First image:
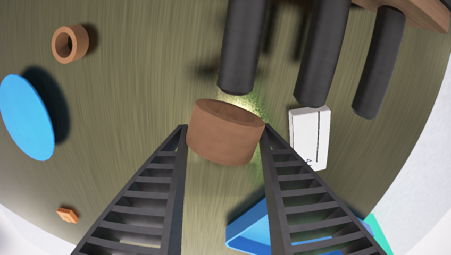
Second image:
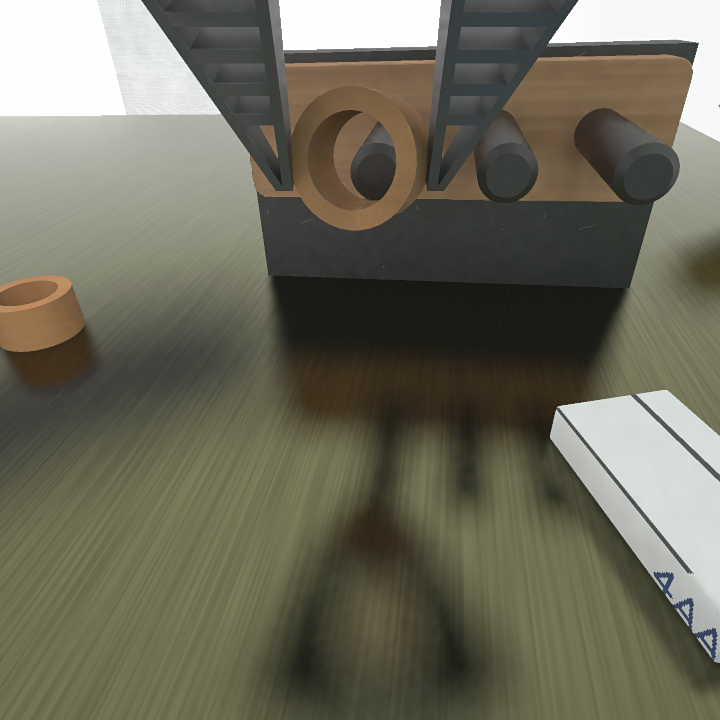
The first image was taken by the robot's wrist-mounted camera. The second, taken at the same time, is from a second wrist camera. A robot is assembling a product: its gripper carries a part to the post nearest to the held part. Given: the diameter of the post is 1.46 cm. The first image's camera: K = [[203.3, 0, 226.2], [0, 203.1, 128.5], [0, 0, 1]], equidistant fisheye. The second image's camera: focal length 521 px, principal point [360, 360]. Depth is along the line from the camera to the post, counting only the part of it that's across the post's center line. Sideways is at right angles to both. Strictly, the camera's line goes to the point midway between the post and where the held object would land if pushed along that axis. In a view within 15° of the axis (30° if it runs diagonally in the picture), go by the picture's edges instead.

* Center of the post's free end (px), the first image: [234, 90]
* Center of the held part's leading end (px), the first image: [231, 111]
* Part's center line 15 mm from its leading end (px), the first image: [219, 145]
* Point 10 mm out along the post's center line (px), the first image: [230, 113]
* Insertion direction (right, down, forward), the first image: [0.14, -0.86, -0.49]
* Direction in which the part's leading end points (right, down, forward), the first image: [0.31, -0.89, -0.33]
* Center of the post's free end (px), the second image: [377, 175]
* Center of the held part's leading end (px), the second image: [372, 157]
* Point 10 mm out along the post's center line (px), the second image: [372, 186]
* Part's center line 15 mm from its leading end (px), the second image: [351, 161]
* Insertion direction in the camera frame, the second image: [0.15, -0.55, 0.82]
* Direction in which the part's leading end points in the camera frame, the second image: [0.32, -0.40, 0.86]
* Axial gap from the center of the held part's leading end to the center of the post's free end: 6.4 mm
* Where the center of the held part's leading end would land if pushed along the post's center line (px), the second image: [376, 151]
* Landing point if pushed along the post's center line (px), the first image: [233, 95]
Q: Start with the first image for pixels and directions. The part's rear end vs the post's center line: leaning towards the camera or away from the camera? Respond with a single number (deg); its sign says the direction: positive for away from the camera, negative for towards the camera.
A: -10
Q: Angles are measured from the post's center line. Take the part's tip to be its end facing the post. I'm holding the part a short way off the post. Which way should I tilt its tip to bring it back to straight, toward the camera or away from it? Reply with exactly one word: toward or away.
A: toward
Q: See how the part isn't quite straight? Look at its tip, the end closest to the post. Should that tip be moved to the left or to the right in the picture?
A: Left
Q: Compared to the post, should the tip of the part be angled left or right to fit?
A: Left.
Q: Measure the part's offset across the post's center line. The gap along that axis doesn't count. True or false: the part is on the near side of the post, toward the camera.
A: True
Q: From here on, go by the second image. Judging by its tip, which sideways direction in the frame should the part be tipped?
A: Left
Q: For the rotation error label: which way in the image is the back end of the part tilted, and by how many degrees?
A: Left, 13°
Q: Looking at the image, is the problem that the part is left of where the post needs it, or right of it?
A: It's left of it.
